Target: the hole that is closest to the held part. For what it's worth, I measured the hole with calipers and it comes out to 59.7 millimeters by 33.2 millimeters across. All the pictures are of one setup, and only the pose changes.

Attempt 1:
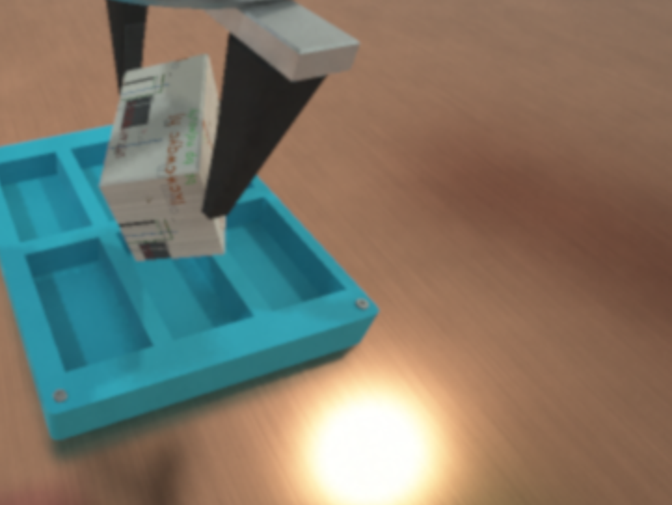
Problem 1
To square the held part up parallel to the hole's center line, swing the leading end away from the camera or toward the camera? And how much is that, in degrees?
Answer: 8.7 degrees toward

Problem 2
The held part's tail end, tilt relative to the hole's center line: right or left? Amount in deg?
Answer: 19.0 degrees left

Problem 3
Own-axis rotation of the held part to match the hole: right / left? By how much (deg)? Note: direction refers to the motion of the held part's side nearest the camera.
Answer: 30.2 degrees right

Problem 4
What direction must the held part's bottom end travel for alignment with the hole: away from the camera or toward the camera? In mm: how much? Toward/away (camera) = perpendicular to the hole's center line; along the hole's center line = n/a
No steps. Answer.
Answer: 1.3 mm toward

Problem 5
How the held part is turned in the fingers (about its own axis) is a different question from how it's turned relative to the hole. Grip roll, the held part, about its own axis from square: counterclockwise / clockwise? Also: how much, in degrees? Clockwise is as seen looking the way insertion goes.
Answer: 29.6 degrees clockwise

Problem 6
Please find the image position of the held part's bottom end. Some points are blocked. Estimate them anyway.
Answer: (185, 197)

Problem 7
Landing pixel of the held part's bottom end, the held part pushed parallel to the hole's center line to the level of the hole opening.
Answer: (174, 268)

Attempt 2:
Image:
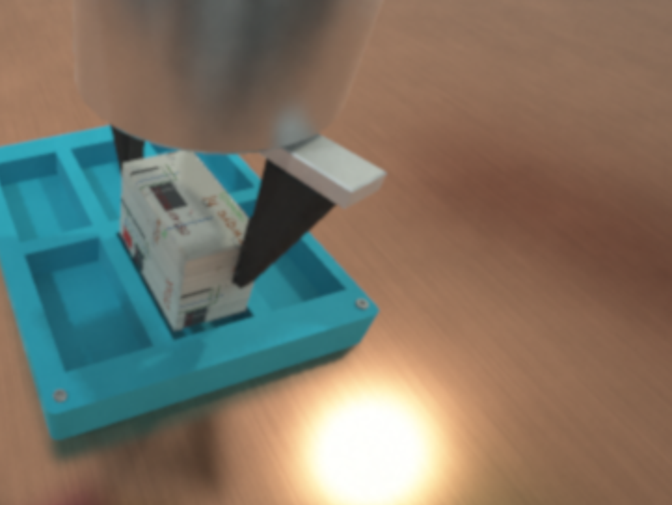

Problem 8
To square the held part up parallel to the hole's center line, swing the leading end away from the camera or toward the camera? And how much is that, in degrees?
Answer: 0.3 degrees away

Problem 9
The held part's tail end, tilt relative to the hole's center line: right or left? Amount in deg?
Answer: 0.2 degrees left

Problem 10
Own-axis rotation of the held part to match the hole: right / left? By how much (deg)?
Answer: 0.0 degrees

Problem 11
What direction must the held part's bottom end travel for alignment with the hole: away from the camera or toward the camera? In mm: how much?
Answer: 0.4 mm toward

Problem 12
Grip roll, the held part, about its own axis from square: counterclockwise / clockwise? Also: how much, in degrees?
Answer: 14.6 degrees clockwise

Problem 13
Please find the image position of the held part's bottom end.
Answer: (177, 269)

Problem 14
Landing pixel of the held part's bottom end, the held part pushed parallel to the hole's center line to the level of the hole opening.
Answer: (177, 270)

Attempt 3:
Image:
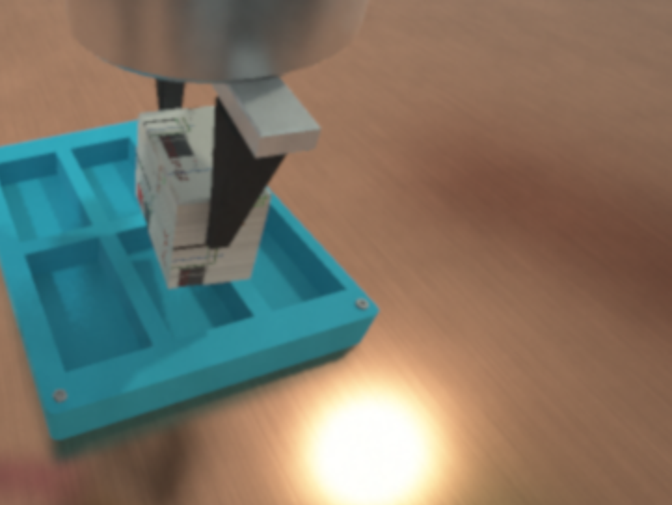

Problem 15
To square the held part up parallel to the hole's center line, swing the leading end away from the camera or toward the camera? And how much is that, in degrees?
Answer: 1.8 degrees away

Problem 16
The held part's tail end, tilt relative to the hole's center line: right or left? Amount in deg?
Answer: 1.5 degrees left

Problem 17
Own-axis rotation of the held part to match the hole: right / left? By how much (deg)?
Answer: 10.5 degrees right

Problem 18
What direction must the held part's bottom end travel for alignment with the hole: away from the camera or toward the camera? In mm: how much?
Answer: 2.7 mm toward

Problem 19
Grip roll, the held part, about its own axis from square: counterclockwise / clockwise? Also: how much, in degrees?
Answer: 0.0 degrees

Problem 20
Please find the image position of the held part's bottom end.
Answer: (187, 233)

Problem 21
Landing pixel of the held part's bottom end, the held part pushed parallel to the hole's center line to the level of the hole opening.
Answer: (181, 266)

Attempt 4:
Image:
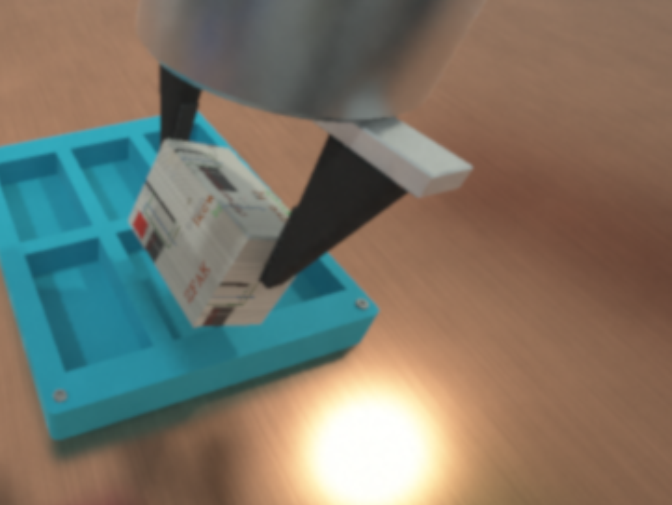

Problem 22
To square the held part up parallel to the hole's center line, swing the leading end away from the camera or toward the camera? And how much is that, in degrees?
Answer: 13.3 degrees away

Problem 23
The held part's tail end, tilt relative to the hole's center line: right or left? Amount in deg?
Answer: 16.4 degrees right

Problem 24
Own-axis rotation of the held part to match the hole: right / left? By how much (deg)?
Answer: 0.2 degrees left

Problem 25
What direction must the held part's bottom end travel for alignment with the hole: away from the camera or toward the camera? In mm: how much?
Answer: 12.5 mm away

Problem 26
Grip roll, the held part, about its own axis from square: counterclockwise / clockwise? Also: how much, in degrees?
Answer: 5.9 degrees clockwise

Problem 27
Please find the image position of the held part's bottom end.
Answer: (188, 271)

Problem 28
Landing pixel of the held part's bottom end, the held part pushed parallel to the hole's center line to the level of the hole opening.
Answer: (184, 296)

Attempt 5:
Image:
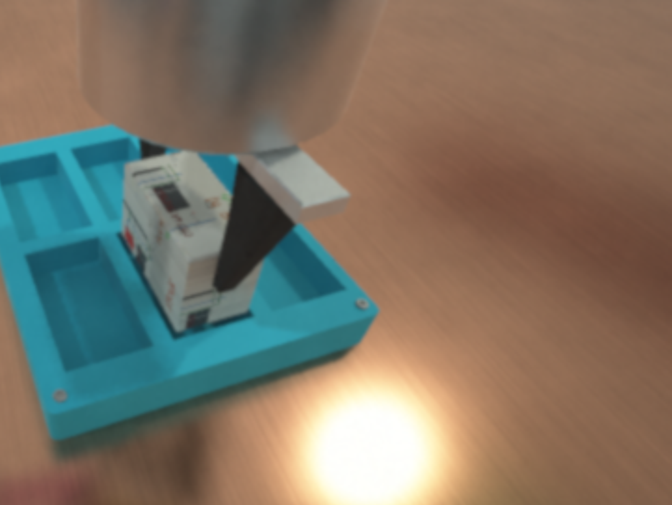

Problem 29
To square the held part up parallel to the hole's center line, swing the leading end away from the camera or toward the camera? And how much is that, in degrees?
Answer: 0.0 degrees

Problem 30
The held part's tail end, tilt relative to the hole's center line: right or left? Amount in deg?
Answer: 0.0 degrees

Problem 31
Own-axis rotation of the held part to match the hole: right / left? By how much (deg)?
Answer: 0.0 degrees

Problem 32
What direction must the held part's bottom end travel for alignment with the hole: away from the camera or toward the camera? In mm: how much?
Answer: 0.0 mm

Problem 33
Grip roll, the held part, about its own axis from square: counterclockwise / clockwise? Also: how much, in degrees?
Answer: 0.0 degrees

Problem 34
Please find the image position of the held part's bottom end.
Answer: (179, 270)

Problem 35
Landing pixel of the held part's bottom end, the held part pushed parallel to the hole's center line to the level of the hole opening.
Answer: (179, 271)

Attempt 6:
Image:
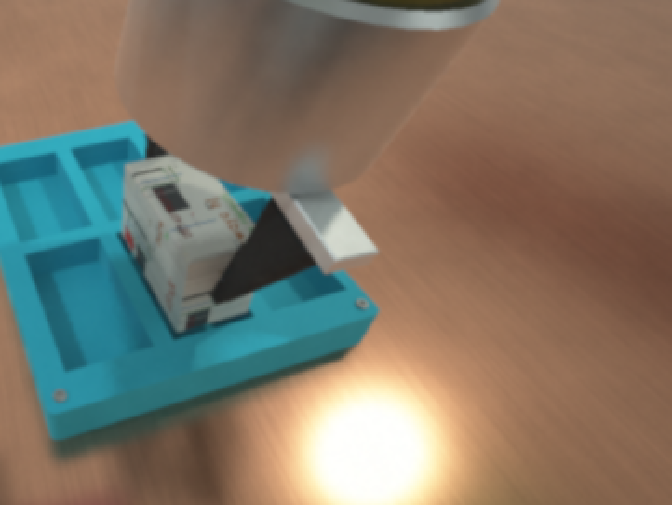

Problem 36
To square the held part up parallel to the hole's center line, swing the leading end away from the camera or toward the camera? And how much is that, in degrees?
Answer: 0.1 degrees toward

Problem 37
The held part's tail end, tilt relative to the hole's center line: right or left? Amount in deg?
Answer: 0.1 degrees left

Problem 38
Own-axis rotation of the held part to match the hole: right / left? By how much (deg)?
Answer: 0.0 degrees

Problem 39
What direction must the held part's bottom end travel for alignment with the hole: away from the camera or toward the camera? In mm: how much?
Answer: 0.0 mm

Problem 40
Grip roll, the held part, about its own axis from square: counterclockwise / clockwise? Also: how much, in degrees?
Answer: 0.6 degrees counterclockwise

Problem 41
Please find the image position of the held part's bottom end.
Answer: (179, 271)

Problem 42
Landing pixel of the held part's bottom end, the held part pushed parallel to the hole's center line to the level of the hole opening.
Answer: (179, 271)

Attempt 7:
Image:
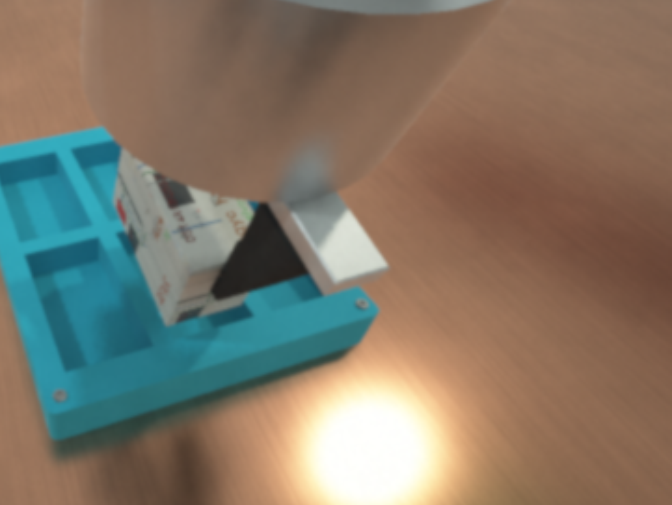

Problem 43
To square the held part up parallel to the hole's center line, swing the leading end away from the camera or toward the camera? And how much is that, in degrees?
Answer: 12.2 degrees toward

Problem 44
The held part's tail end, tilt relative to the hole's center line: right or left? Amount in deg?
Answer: 6.9 degrees right

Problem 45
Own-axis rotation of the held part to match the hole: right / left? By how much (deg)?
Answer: 0.0 degrees

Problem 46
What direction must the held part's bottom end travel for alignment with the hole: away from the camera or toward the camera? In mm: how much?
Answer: 5.3 mm away

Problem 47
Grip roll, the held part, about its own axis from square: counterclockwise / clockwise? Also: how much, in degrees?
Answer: 0.0 degrees

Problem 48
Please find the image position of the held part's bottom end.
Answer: (172, 251)

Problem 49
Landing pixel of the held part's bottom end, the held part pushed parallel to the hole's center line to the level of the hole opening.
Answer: (168, 279)

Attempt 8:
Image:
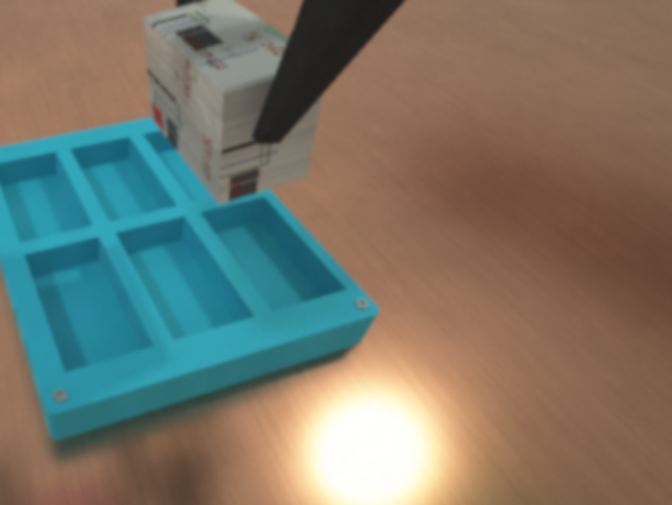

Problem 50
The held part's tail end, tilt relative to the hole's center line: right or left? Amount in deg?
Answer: 7.3 degrees left

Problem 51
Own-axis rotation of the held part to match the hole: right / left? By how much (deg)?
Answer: 1.7 degrees right

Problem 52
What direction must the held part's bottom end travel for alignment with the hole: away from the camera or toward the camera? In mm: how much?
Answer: 7.3 mm toward

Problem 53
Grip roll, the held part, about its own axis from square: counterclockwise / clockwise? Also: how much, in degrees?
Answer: 3.4 degrees counterclockwise

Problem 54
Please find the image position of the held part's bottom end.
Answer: (220, 145)

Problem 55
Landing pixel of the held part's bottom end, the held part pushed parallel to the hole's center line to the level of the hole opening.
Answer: (197, 261)
